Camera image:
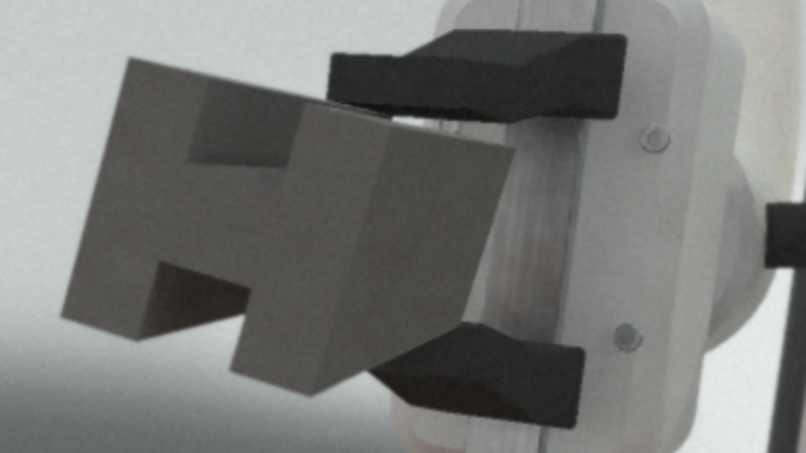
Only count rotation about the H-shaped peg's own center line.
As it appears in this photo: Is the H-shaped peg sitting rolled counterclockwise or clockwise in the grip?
clockwise
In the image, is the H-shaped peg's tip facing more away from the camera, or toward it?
toward
